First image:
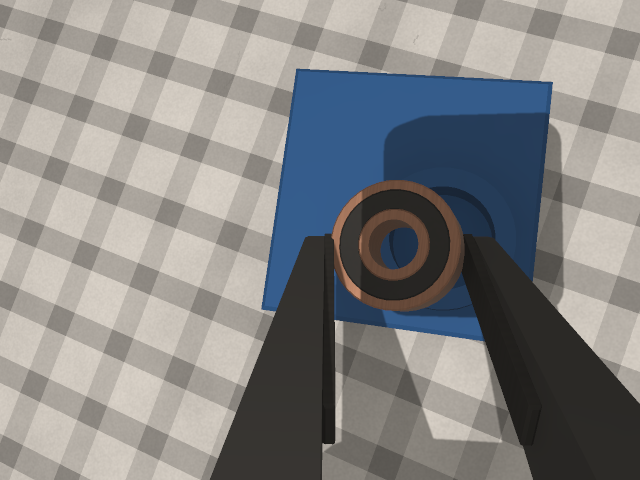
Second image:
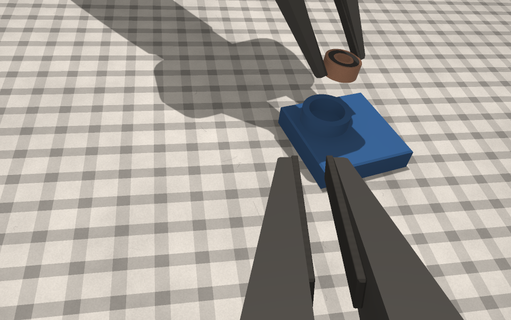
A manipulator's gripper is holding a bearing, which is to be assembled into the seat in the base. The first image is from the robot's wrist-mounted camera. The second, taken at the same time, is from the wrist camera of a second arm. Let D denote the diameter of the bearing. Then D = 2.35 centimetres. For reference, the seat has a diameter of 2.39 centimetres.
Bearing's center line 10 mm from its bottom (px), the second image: (343, 58)
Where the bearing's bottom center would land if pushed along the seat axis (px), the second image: (330, 102)
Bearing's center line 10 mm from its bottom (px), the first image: (393, 244)
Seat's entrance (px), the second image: (327, 109)
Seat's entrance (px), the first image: (441, 237)
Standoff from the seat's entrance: 24 mm
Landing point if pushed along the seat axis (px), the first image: (411, 261)
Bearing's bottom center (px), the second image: (338, 72)

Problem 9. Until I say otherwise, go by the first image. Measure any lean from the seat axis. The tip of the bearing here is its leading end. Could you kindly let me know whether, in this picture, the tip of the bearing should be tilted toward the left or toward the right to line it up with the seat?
The tip should be tilted toward the left.

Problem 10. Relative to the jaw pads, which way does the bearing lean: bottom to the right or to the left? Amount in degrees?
Right, 17°

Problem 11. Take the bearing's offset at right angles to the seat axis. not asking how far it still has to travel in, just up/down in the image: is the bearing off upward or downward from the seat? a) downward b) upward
a

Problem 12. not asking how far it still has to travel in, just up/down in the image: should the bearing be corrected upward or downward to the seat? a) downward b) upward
b
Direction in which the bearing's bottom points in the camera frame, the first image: [0.30, 0.12, 0.95]
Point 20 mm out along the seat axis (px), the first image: (439, 224)
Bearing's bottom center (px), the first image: (403, 250)
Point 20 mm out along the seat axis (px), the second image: (334, 84)

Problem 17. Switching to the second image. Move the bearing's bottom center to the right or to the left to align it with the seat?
Left

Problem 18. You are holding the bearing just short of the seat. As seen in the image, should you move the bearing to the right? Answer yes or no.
No
